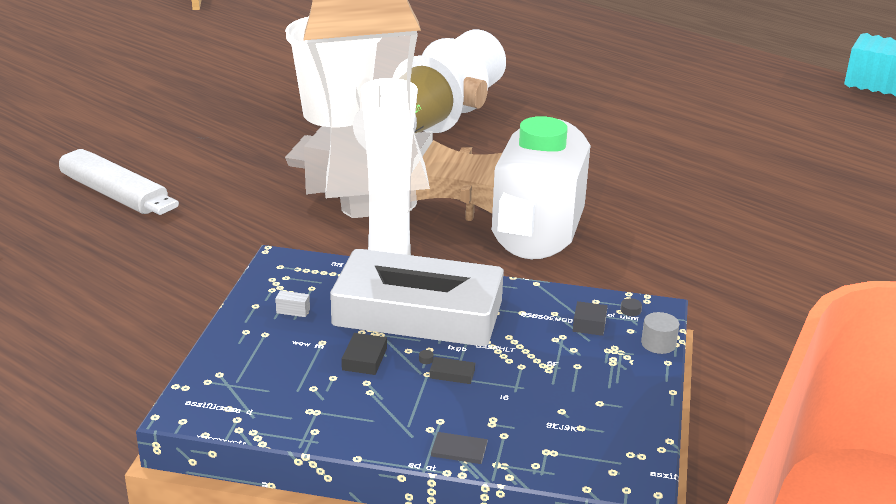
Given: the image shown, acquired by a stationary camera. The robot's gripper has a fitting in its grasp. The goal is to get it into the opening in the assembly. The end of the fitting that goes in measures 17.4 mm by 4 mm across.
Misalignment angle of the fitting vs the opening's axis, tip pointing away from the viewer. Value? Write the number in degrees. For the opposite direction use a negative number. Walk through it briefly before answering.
Tip at [379, 212]
30 mm back along its center line: [367, 85]
If it were straight, that would be at [379, 91]
The difference has a component of 7.4 px away from the viewer
At about 1.82 px/mm, that's 7.4 / 1.82 = 4.1 mm
Its back end leans asin(4.1 / 30) = 8° that way, so its tip points toward the viewer
Answer: -8

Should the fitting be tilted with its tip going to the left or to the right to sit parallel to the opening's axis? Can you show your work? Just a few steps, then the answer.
Tip at [379, 212]
30 mm back along its center line: [367, 85]
If it were straight, that would be at [379, 91]
The difference has a component of 12.1 px to the left
At about 4.62 px/mm, that's 12.1 / 4.62 = 2.6 mm
Its back end leans asin(2.6 / 30) = 5° that way, so its tip points to the right
Answer: left

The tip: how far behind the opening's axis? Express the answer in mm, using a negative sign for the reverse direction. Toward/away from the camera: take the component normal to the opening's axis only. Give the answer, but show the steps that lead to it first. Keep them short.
Tip at [379, 212], opening at [418, 279]
Gap along the axis ≈ 16.2 mm
Pushed straight in, it lands at [380, 272]
Its miss has a component of 6.8 px away from the viewer
Scale that way ≈ 2.27 px/mm
Offset = 6.8 / 2.27 = 3.0 mm
Answer: 3.0

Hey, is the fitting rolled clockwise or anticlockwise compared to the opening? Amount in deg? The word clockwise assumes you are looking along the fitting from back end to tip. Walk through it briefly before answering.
Across its tip, its midline runs from [344, 215] to [414, 209]
Matched to the opening, that would run from [346, 212] to [413, 213]
So it's rolled about 16° anticlockwise
Answer: anticlockwise, 16 degrees
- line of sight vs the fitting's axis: 69 degrees
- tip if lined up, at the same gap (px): [419, 219]
